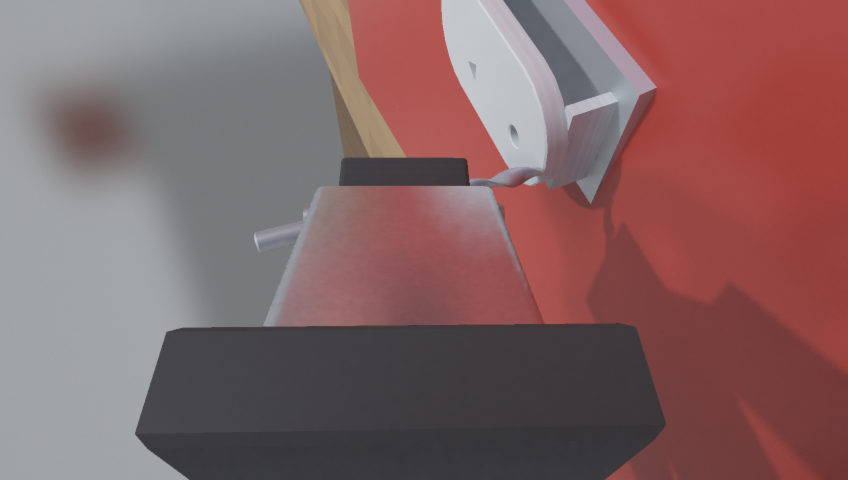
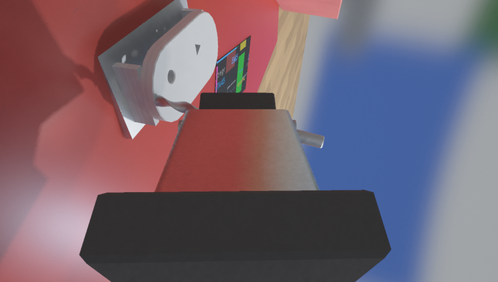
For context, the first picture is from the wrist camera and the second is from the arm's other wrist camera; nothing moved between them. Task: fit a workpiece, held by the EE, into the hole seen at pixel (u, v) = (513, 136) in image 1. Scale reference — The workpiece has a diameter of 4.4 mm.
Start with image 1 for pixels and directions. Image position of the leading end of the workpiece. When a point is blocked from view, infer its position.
(538, 171)

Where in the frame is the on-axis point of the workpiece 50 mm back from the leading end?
(324, 226)

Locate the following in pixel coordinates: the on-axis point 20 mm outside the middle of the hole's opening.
(438, 161)

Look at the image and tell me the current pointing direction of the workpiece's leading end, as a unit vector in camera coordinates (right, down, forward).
[0.94, -0.26, 0.23]

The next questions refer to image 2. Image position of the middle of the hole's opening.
(171, 76)

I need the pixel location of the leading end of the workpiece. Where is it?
(157, 100)

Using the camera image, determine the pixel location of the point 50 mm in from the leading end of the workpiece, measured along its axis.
(284, 132)

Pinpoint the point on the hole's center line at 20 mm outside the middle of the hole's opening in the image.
(217, 82)

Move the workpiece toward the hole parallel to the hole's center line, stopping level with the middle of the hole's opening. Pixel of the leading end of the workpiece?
(156, 100)

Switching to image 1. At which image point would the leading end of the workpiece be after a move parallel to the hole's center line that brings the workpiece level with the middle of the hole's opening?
(539, 170)

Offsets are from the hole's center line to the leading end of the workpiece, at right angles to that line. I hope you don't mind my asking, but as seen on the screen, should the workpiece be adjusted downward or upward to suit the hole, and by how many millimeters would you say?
Upward, 10 mm

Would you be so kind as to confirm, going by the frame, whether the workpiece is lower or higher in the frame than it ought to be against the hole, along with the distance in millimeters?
Lower, 10 mm

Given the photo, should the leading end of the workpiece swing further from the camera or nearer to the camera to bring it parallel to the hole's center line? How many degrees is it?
Nearer, 5°

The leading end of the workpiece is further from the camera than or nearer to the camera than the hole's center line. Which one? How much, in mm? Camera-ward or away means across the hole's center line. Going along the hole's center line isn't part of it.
Nearer, 9 mm

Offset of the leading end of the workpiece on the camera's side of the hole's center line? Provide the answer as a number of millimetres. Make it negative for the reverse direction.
9

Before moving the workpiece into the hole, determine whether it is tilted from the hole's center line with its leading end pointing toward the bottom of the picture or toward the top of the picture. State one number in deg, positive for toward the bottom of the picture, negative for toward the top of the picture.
4

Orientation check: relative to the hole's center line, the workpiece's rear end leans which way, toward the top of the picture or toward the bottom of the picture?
Up

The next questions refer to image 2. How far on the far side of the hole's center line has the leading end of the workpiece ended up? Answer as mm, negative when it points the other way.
-9
